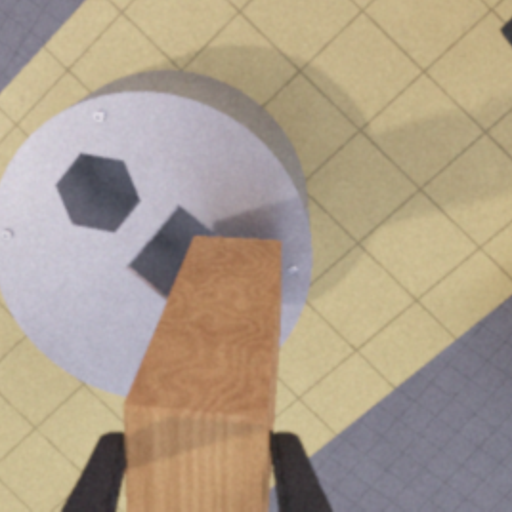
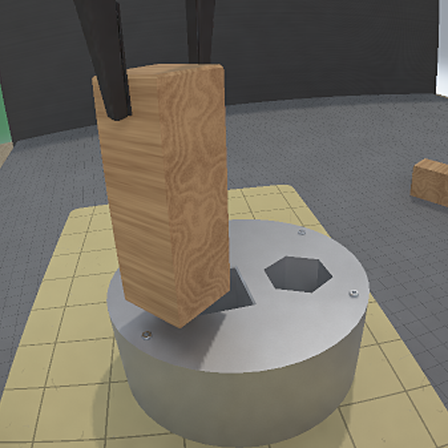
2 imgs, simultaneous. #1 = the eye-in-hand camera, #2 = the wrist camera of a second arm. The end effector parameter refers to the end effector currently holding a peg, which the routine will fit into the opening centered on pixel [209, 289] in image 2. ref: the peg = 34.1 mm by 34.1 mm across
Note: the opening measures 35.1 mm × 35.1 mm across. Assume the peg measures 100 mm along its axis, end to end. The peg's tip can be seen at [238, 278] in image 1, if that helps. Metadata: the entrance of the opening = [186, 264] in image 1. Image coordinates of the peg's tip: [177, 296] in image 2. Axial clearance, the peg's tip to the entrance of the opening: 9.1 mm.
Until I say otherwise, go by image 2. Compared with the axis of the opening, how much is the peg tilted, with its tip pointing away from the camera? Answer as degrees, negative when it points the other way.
0
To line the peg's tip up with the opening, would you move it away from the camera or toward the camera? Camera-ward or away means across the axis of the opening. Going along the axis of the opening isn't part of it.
away
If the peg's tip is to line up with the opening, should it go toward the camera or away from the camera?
away
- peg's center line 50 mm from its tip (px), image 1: [221, 354]
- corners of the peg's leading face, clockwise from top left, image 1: [197, 237], [279, 241], [278, 319], [198, 313]
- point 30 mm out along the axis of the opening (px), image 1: [173, 303]
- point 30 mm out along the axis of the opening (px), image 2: [205, 236]
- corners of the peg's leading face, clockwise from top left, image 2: [128, 301], [176, 270], [227, 292], [180, 328]
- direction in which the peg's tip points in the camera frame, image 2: [0.04, 0.86, 0.50]
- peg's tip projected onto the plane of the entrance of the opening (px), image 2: [180, 312]
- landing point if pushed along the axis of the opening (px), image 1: [239, 267]
